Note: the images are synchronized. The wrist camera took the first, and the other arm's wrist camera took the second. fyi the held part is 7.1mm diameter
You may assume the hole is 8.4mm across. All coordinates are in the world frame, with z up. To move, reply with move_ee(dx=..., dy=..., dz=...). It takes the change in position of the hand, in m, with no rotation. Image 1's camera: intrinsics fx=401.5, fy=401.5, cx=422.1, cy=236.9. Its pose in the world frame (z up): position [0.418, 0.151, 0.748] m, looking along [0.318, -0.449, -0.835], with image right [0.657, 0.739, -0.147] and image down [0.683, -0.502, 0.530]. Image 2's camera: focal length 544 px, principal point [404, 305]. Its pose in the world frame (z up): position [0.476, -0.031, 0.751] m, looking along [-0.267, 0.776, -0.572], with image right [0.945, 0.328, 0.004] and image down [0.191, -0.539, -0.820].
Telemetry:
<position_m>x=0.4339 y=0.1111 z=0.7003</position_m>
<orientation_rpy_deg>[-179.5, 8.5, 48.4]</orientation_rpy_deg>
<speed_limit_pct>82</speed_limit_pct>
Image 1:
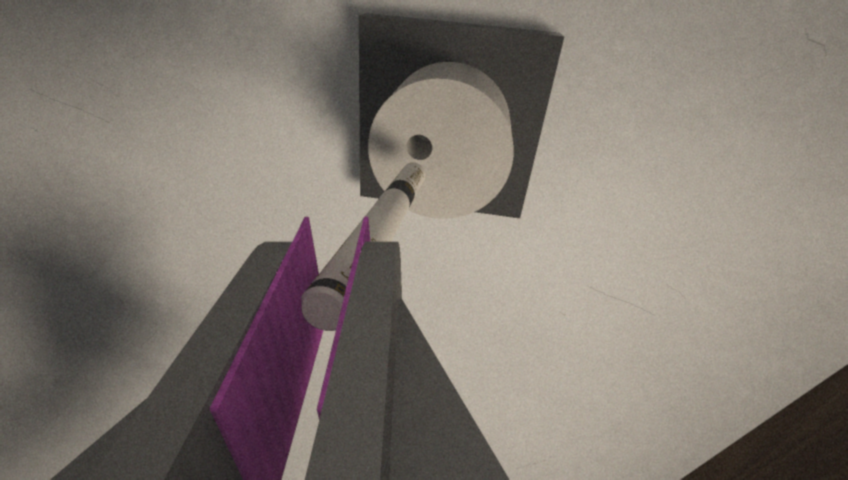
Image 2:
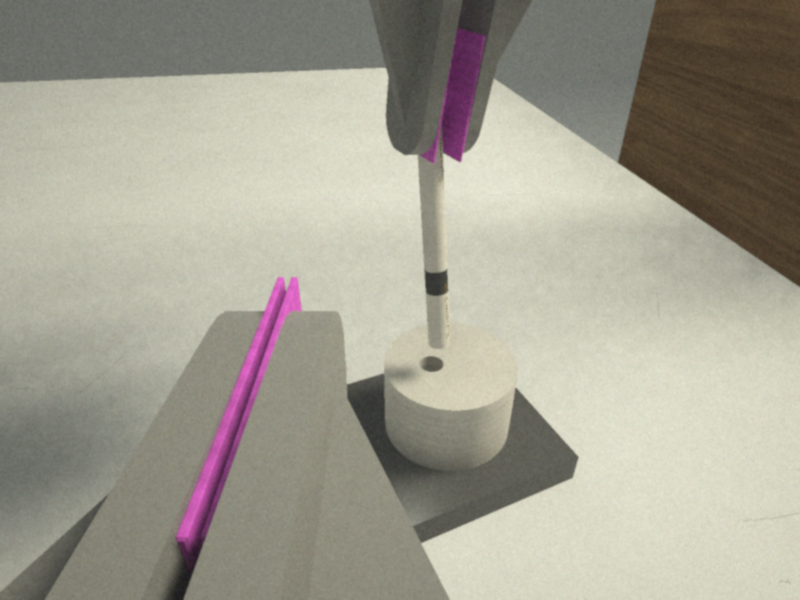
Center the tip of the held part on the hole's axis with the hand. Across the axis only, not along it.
move_ee(dx=-0.0031, dy=0.0026, dz=0.0000)
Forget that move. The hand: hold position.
move_ee(dx=0.0000, dy=0.0000, dz=0.0000)
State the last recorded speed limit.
82%
